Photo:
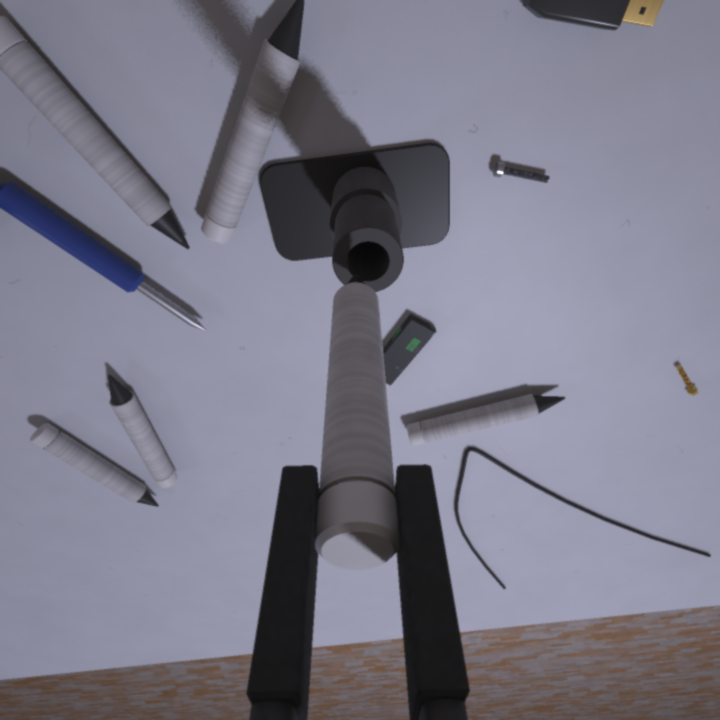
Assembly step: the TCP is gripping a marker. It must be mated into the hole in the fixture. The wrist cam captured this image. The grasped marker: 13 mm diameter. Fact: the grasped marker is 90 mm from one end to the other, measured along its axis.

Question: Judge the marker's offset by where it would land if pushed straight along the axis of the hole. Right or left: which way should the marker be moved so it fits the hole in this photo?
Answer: right
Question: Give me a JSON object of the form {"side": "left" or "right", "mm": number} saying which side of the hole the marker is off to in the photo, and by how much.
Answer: {"side": "left", "mm": 3.9}
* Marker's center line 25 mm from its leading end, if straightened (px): (356, 319)
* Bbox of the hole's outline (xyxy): [346, 241, 389, 281]
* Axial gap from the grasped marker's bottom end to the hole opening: 1.7 mm
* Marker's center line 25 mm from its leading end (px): (356, 319)
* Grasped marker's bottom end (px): (355, 275)
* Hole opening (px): (367, 261)
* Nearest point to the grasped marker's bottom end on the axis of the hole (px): (368, 264)
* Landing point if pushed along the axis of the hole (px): (355, 273)
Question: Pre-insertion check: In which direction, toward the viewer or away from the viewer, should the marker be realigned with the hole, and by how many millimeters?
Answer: Toward the viewer, 3.8 mm
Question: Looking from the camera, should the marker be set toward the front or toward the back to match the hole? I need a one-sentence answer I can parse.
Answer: It should be set toward the front.
